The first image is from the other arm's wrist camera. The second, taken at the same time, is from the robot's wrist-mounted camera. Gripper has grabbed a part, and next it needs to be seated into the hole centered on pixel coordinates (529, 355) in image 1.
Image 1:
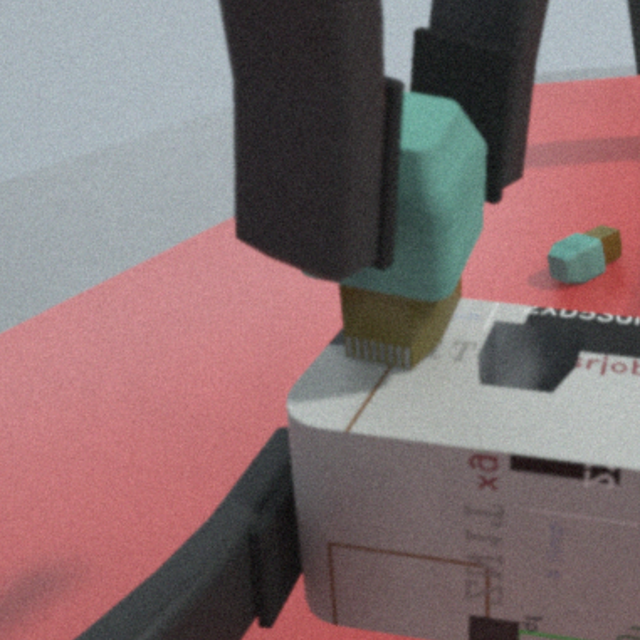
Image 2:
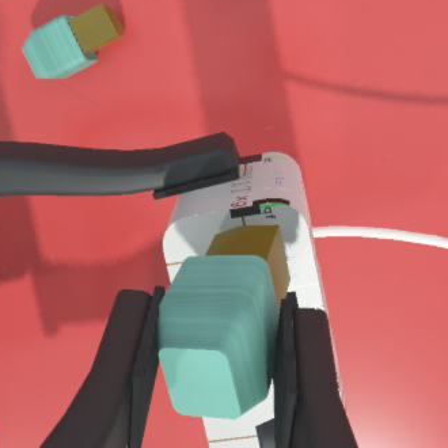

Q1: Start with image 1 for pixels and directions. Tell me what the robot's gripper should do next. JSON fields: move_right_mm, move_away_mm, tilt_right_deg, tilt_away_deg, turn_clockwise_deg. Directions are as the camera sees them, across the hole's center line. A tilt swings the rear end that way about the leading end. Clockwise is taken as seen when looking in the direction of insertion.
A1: {"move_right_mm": 16.6, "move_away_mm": -5.6, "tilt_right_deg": -1, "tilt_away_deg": 15, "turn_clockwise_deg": 0}
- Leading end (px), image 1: (400, 324)
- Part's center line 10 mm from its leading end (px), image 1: (397, 268)
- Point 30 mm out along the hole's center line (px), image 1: (533, 137)
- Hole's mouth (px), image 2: (267, 324)
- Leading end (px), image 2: (252, 251)
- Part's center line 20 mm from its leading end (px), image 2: (223, 324)
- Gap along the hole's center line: 2.1 mm
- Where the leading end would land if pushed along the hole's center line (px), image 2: (252, 246)
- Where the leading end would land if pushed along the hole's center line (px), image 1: (401, 338)
